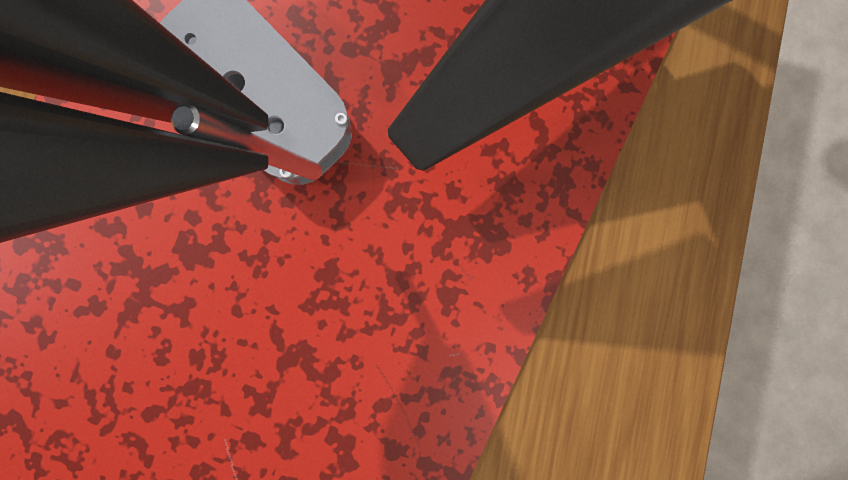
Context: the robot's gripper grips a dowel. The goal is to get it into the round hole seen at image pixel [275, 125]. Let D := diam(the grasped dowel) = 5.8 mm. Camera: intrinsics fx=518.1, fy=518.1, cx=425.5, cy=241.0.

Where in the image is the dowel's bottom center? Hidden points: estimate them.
(314, 171)
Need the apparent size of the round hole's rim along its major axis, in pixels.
17 px
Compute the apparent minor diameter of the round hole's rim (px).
16 px
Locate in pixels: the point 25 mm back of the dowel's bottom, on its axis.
(281, 158)
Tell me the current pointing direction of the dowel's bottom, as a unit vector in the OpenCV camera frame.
[0.14, 0.01, 0.99]
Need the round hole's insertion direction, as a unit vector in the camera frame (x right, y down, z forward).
[-0.06, 0.00, 1.00]
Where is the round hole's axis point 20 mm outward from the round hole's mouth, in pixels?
(261, 111)
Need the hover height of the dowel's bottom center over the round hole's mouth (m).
0.025 m
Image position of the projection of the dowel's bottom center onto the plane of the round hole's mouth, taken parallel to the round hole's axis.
(324, 180)
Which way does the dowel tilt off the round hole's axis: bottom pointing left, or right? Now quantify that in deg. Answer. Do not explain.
right, 12°
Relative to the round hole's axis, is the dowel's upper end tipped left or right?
left
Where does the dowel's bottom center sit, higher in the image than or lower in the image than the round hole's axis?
lower
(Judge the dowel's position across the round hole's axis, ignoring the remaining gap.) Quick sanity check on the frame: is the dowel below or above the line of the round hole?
Below
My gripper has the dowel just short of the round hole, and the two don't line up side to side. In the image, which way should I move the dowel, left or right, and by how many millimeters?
Left, 18 mm
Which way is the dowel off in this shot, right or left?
It's off to the right.
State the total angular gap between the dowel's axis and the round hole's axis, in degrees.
12°
